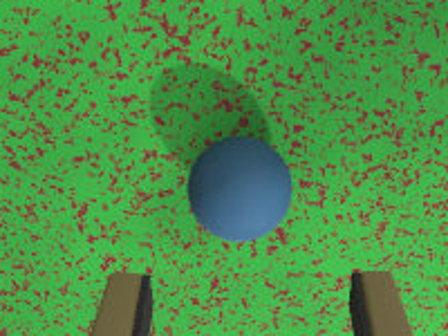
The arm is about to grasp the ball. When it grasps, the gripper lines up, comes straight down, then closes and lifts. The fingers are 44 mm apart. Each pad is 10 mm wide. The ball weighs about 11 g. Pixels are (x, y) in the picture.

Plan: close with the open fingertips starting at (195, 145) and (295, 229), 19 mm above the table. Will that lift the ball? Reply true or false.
true
